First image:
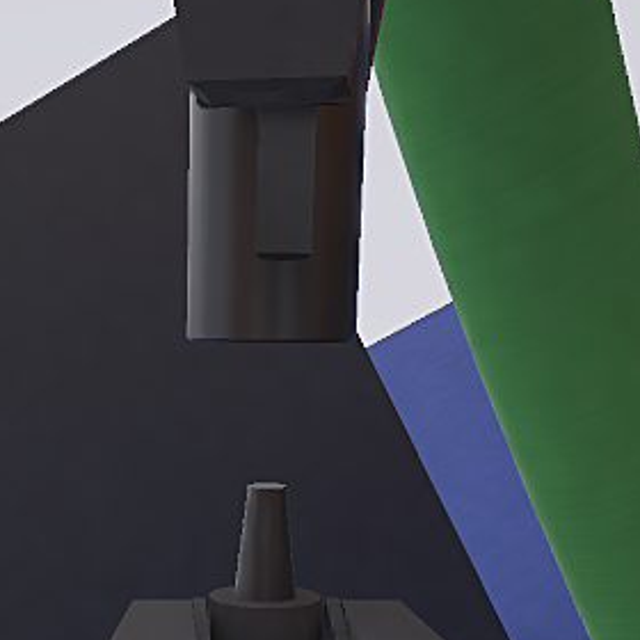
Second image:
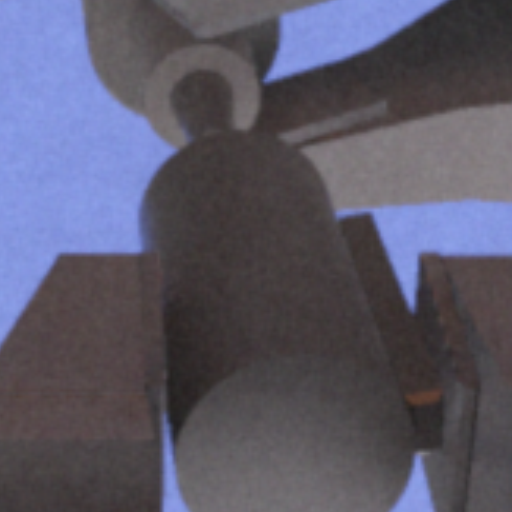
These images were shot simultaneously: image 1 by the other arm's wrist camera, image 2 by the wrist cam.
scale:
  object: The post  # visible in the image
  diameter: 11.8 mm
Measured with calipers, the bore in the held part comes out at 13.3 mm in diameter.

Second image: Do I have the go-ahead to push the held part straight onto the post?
Yes. It's lined up and straight, so slide it straight on.
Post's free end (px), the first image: [267, 485]
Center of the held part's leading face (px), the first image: [270, 340]
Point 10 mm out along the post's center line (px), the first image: [269, 377]
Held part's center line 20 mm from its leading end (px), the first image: [277, 109]
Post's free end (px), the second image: [214, 148]
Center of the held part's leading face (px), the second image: [234, 218]
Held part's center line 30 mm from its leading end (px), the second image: [286, 422]
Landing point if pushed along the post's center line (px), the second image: [215, 148]
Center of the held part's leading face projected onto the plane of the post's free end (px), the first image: [267, 485]
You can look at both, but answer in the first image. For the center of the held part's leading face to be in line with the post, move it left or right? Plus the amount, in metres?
0.0000 m
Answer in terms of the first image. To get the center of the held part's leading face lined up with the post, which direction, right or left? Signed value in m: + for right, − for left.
0.0000
